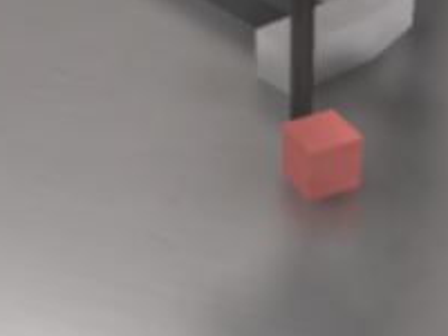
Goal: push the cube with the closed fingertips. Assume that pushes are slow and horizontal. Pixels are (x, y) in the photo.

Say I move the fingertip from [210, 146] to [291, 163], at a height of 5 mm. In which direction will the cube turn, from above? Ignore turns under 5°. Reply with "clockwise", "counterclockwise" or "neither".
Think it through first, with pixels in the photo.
In the photo, it goes mostly right.
The center of mass is at [321, 155]. Projected to the push's height, it's at [320, 169].
The push's line passes through the center of mass.
Pushing right, through the center of mass, slides it with almost no turn.
Answer: neither
